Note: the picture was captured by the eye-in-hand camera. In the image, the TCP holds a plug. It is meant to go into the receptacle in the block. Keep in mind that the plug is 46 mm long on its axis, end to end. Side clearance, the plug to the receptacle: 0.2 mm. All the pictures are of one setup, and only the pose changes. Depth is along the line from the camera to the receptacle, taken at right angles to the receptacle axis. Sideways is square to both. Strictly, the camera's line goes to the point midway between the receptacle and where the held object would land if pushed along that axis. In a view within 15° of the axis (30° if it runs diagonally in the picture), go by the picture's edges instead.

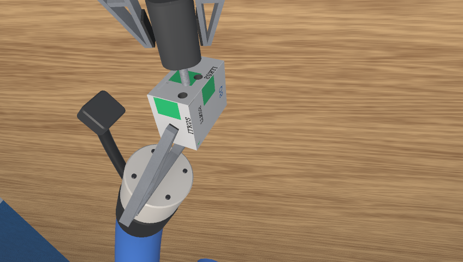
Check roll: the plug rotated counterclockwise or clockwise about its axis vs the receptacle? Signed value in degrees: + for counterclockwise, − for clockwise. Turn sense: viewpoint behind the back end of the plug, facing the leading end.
40
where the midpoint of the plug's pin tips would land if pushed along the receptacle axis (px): [186, 91]

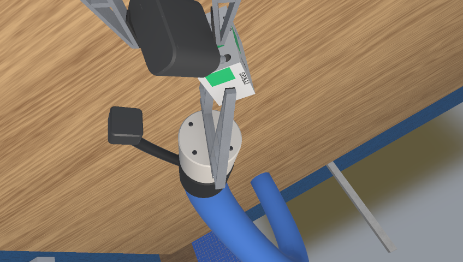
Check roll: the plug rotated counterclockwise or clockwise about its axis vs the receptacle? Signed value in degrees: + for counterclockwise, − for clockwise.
0
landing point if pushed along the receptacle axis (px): [226, 60]

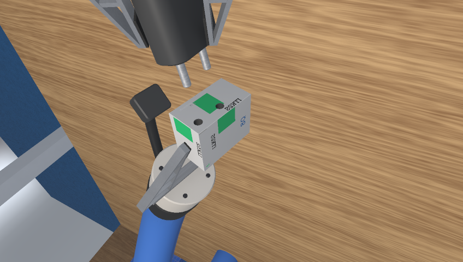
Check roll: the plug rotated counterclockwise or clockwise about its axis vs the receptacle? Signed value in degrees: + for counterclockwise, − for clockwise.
14
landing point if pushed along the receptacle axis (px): [203, 118]

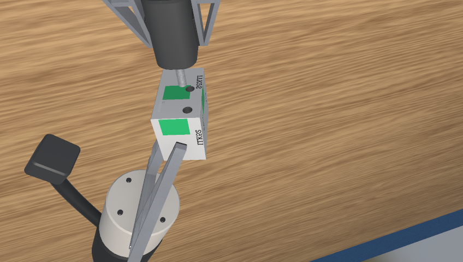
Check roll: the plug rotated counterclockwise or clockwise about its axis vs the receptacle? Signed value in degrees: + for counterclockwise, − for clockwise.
0
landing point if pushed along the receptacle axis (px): [188, 99]

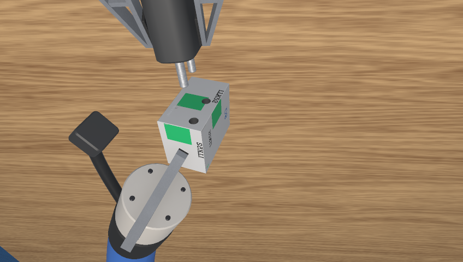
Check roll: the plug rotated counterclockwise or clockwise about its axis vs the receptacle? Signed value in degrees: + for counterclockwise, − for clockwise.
13
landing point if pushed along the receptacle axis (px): [193, 112]

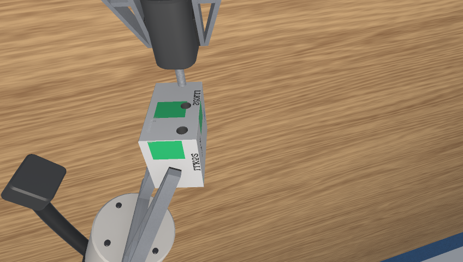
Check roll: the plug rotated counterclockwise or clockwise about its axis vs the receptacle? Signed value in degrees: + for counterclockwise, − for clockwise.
-3
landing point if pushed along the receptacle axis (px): [187, 89]

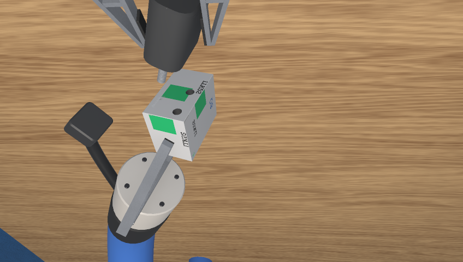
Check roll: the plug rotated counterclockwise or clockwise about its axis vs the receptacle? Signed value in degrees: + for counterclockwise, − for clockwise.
5
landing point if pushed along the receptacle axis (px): [175, 104]

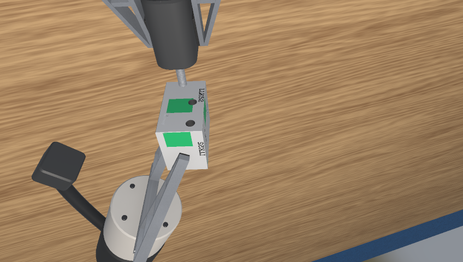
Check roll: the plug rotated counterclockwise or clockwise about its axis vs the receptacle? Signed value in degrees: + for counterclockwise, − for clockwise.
0
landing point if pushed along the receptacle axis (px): [191, 112]
